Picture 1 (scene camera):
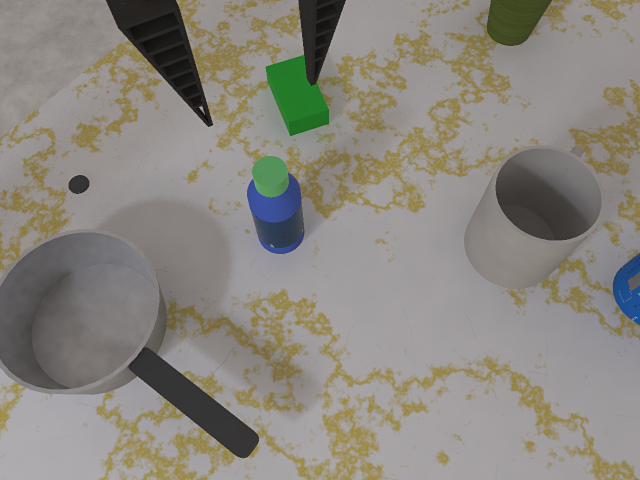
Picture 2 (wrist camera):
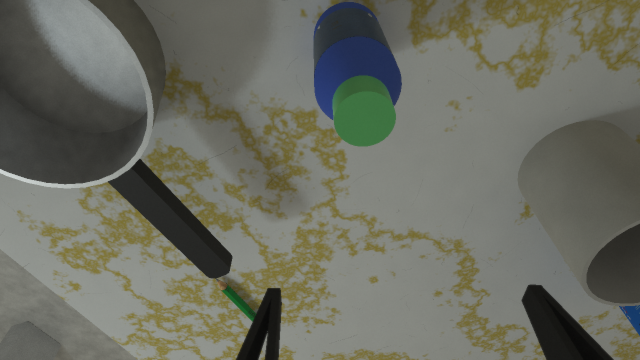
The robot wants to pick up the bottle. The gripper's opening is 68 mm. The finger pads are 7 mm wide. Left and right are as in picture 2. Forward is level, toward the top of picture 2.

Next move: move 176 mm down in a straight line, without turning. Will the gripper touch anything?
No
